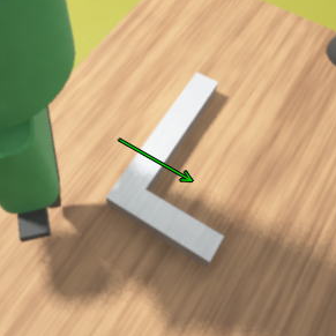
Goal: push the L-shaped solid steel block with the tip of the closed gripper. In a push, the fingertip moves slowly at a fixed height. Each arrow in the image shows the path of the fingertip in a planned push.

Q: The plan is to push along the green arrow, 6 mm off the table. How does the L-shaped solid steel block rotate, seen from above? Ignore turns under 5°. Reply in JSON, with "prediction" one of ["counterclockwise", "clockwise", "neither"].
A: {"prediction": "neither"}
